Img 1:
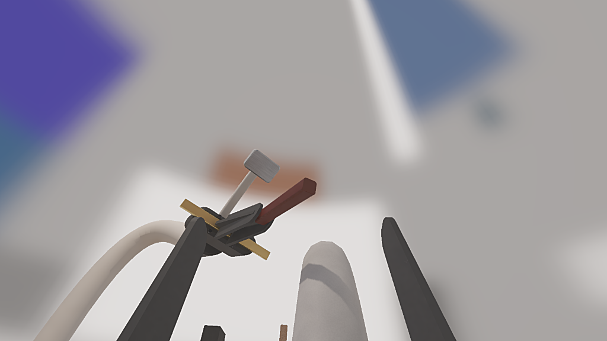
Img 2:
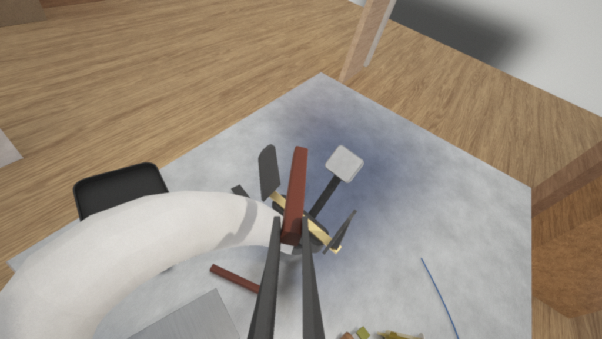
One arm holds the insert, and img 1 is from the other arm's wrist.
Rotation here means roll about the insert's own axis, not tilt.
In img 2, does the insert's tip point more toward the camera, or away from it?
away
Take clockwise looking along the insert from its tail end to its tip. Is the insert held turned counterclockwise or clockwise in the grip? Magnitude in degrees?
clockwise, 14 degrees
